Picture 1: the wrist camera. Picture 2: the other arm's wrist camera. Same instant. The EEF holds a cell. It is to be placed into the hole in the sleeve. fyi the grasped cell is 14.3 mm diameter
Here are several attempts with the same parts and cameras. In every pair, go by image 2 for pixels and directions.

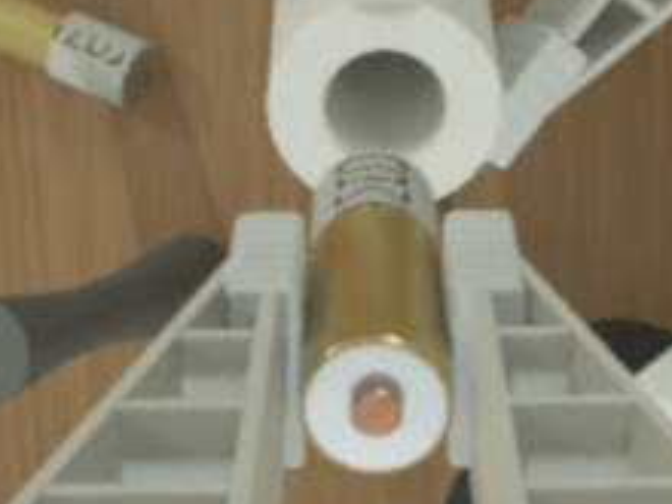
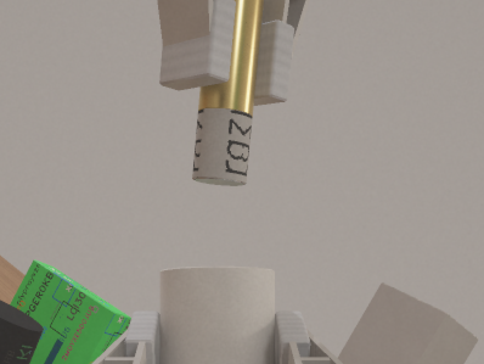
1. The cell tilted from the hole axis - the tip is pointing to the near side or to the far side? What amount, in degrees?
5.3° to the far side

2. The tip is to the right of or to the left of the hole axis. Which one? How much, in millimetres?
0.4 mm right

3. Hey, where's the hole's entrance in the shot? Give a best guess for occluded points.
[217, 271]

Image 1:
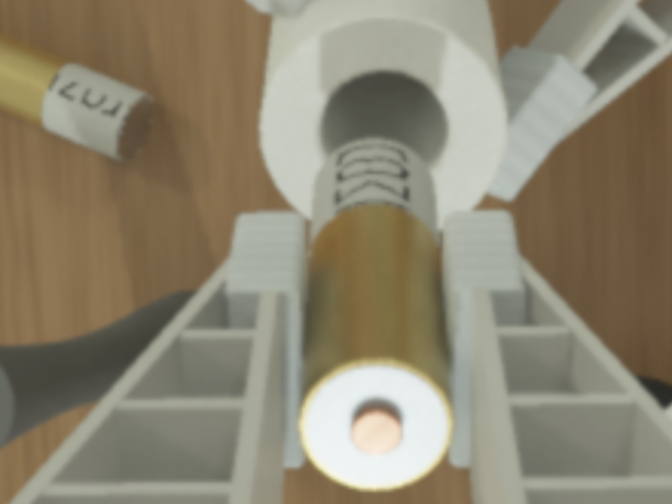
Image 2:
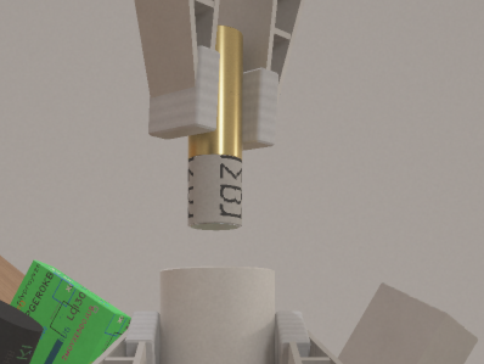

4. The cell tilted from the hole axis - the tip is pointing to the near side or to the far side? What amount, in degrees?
0.3° to the far side

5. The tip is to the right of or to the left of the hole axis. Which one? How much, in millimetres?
0.7 mm left

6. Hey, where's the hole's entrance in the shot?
[217, 271]

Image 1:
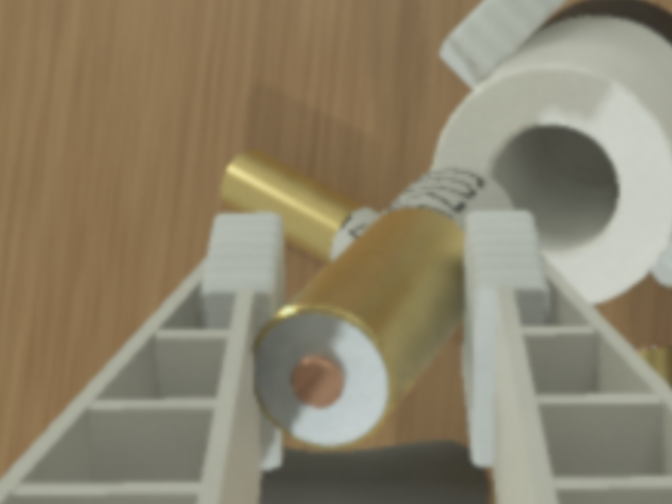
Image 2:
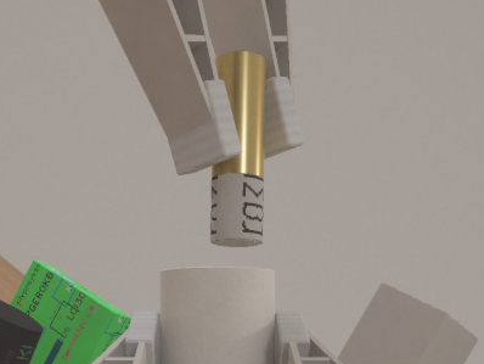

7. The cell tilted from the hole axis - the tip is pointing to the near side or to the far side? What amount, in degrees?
1.8° to the near side

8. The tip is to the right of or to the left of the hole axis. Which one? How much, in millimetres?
5.0 mm right

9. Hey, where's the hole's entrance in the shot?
[217, 271]

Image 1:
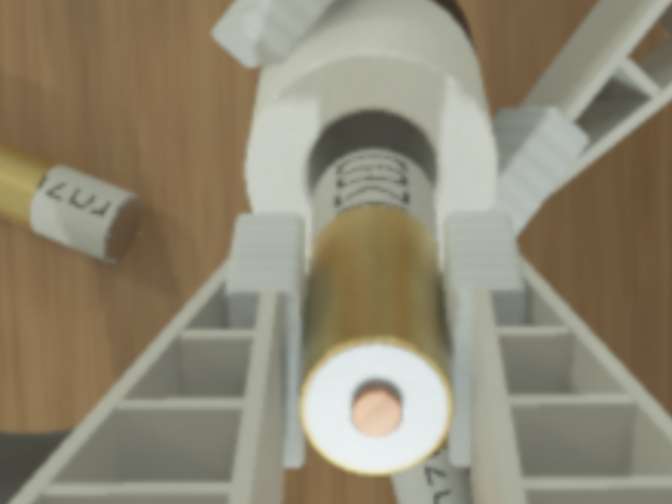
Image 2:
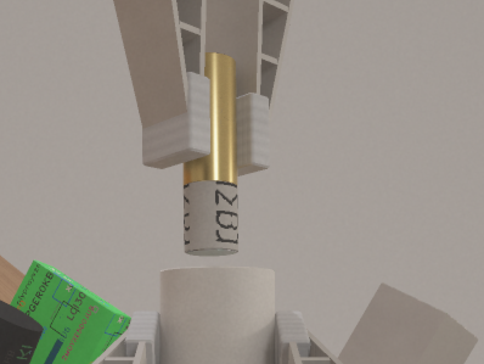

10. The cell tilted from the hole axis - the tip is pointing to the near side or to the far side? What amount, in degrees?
1.2° to the near side

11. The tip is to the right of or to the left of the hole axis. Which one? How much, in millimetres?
1.6 mm left

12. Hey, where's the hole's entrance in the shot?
[217, 271]

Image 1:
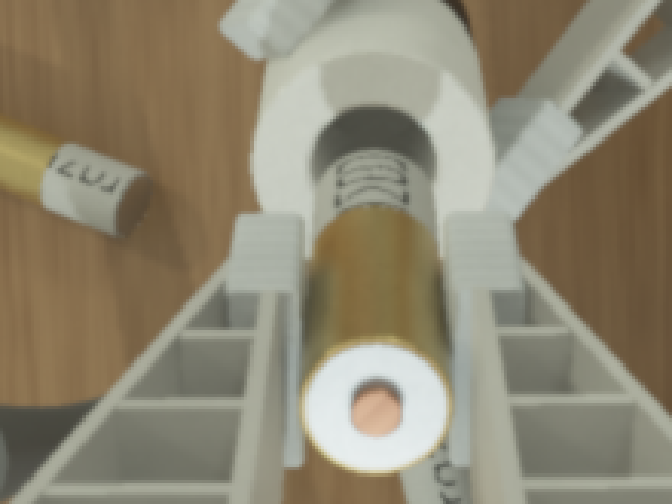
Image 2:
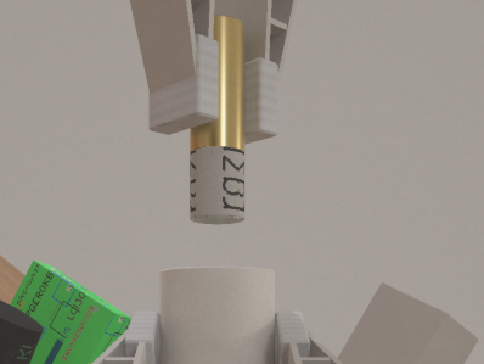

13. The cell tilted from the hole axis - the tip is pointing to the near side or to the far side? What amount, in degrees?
0.0°

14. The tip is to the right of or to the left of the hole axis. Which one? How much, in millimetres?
0.0 mm

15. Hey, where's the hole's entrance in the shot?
[217, 271]
